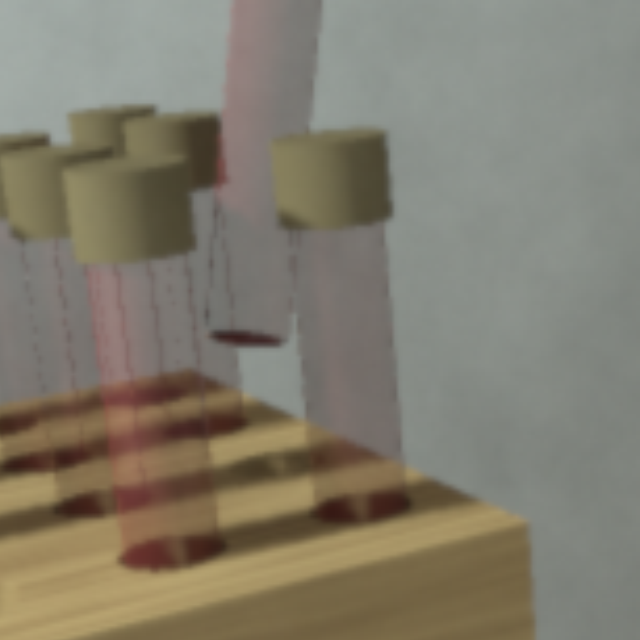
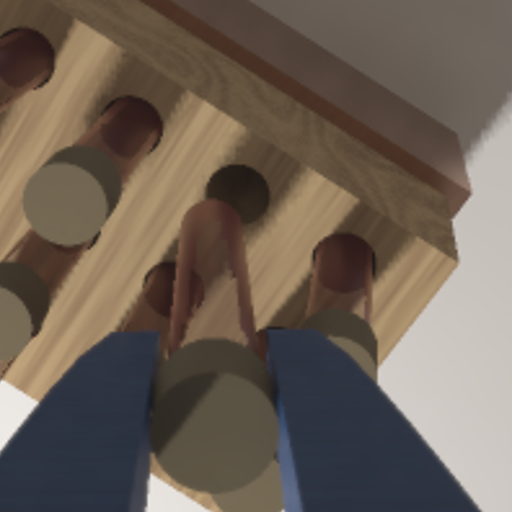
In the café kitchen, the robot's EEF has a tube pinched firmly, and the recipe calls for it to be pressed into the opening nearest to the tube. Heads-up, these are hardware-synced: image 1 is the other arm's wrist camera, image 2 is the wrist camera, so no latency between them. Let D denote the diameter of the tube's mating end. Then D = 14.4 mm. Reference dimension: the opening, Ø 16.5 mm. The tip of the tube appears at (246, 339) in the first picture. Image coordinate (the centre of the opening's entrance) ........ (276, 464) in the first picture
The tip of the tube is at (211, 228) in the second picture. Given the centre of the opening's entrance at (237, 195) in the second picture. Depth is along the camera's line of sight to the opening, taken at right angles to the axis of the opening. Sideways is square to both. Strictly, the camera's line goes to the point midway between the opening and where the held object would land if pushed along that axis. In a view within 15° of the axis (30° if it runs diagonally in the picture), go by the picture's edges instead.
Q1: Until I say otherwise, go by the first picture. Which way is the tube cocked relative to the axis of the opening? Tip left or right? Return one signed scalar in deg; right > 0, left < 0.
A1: -11
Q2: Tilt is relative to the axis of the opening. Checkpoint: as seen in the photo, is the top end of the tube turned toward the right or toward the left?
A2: right
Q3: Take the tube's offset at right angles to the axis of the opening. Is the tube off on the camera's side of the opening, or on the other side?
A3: the other side
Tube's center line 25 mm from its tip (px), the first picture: (259, 191)
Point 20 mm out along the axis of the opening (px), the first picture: (265, 351)
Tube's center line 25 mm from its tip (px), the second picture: (212, 260)
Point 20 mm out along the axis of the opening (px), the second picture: (226, 223)
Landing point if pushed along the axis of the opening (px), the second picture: (225, 197)
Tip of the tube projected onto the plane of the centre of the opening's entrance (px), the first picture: (259, 463)
